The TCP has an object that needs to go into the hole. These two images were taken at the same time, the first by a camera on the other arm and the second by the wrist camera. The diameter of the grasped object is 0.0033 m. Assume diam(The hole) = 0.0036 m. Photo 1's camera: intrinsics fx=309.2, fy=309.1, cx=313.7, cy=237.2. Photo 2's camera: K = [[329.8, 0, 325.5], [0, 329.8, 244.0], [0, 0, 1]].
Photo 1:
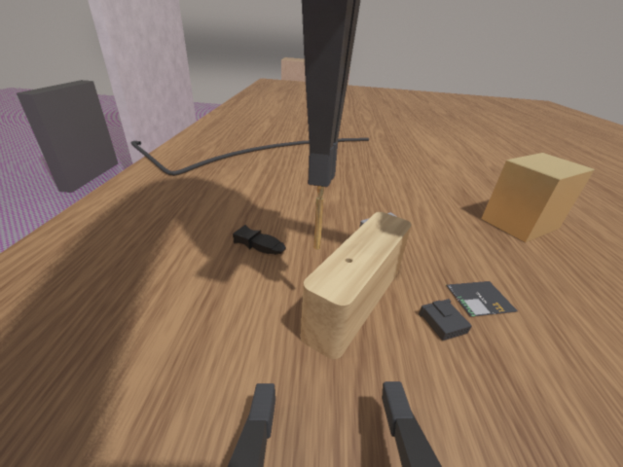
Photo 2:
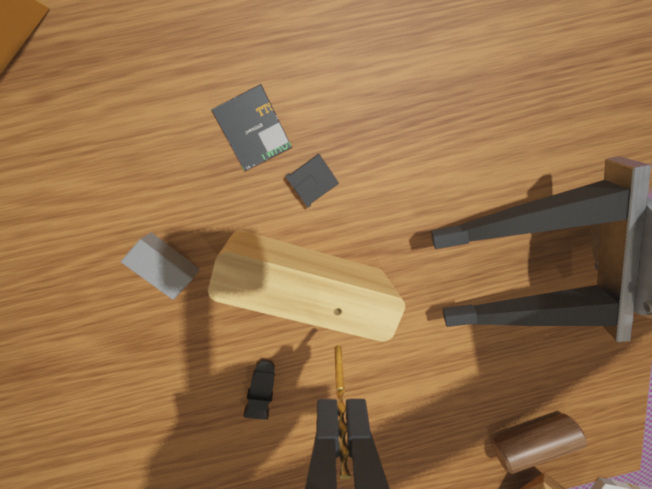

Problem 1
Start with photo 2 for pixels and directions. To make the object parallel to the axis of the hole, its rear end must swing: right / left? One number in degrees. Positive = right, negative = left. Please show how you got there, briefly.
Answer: Leading end at (337, 347)
50 mm back along its center line: (343, 449)
If it were straight, that would be at (358, 444)
The difference has a component of 15.7 px left
At about 3.28 px/mm, that's 15.7 / 3.28 = 4.8 mm
Its rear end leans asin(4.8 / 50) = 6° that way, so its leading end points right
So: 6
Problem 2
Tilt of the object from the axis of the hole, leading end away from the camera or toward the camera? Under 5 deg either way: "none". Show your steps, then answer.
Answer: If it were straight, the object would be seen about 35° from end-on
It's seen about 37° from end-on
Its rear end leans 37 - 35 = 2° away from the camera, so its leading end points toward the camera
So: none
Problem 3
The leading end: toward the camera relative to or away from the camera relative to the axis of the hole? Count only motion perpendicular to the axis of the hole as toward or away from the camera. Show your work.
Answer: Photo 2: leading end at (337, 347), hole at (337, 312)
Photo 1: leading end at (316, 248), hole at (348, 259)
Let g be the gap along the axis, d the offset away from photo 2's camera, and s the offset to the right in photo 2
s ≈ -3.6 mm
In photo 2 it looks 15.1 mm out along the axis: 0.49 g + 0.87 d + 0.02 s = 15.1
In photo 1 it looks 3.1 mm out along the axis: 0.8 g - 0.09 d - 0.6 s = 3.1
Solving: g = 2.9 mm, d = 15.8 mm
So: Away
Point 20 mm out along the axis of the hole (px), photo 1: (354, 224)
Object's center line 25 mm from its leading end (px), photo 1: (319, 200)
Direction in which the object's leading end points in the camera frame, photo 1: [-0.05, 0.88, 0.48]
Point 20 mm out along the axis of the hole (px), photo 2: (344, 337)
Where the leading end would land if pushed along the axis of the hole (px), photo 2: (337, 344)
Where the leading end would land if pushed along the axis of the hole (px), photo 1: (316, 252)
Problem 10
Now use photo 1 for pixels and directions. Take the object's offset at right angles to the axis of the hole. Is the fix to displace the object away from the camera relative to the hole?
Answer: No
